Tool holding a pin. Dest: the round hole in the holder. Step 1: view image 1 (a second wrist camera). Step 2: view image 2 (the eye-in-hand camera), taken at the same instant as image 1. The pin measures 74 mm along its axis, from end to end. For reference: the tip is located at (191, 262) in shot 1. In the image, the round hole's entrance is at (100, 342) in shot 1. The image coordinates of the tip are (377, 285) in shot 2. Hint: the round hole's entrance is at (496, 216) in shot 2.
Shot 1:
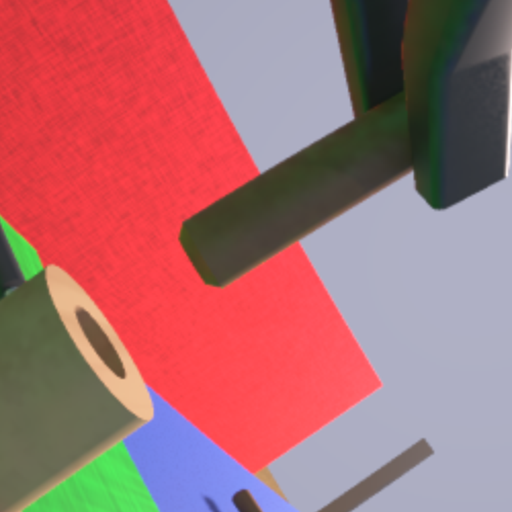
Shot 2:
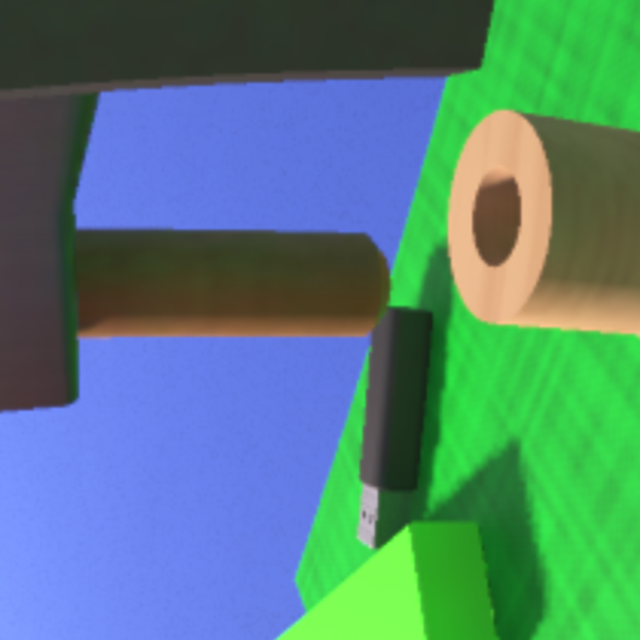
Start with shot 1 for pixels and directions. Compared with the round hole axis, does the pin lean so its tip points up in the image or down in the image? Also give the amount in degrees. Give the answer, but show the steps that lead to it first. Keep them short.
Tip at (191, 262)
20 mm back along its center line: (345, 168)
If it were straight, that would be at (343, 162)
The difference has a component of 5.9 px down in the image
At about 8.92 px/mm, that's 5.9 / 8.92 = 0.7 mm
Its back end leans asin(0.7 / 20) = 2° that way, so its tip points up in the image
=> 2 deg up

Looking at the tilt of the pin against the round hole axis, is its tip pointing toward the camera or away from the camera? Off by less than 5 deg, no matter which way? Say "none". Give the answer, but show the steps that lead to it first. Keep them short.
Tip at (191, 262)
20 mm back along its center line: (345, 168)
If it were straight, that would be at (343, 162)
The difference has a component of 1.1 px away from the camera
At about 1.32 px/mm, that's 1.1 / 1.32 = 0.8 mm
Its back end leans asin(0.8 / 20) = 2° that way, so its tip points toward the camera
=> none

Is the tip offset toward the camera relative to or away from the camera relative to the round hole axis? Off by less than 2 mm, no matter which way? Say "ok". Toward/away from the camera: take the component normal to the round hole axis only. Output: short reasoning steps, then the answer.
Shot 1: tip at (191, 262), round hole at (100, 342)
Shot 2: tip at (377, 285), round hole at (496, 216)
Let g be the gap along the axis, d the offset away from shot 1's camera, and s the offset downward in shot 1
s ≈ -1.5 mm
In shot 1 it looks 13.2 mm out along the axis: 0.98 g + 0.22 d = 13.2
In shot 2 it looks 6.6 mm across the axis (down is positive): 0.99 d + 0.14 s = 6.6
Solving: g = 11.9 mm, d = 6.9 mm
=> Away

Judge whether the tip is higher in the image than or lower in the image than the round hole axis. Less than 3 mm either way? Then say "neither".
neither
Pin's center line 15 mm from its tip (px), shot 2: (202, 283)
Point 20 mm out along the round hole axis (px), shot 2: (282, 196)
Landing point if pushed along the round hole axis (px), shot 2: (502, 294)
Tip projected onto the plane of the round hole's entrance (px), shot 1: (103, 322)
